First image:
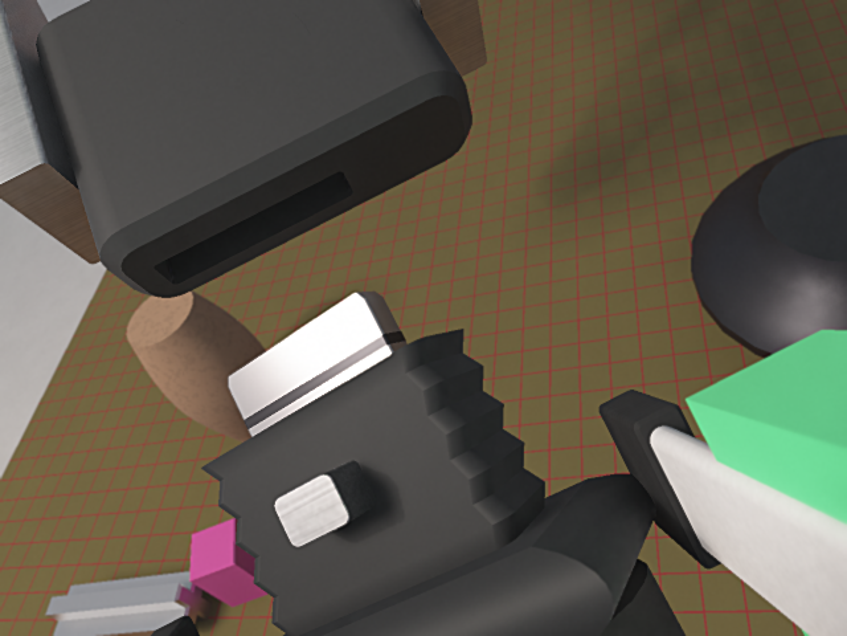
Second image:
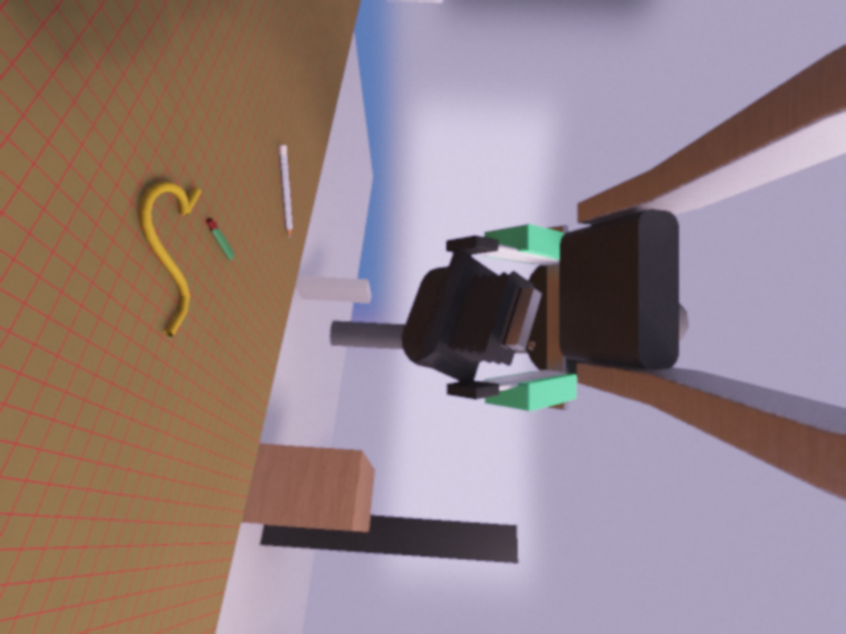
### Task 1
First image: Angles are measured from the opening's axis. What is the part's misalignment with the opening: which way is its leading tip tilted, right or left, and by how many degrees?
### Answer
Left, 3 degrees
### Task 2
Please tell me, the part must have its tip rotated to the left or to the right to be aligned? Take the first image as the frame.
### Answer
To the right.
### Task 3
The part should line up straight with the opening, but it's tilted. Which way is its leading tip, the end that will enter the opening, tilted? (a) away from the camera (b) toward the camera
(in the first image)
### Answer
b
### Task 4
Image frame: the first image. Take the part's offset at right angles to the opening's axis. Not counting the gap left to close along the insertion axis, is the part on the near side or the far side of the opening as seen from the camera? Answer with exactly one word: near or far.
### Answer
far
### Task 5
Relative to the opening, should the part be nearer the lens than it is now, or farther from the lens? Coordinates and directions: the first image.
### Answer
Nearer
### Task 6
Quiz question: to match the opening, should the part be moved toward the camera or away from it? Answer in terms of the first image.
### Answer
Toward it
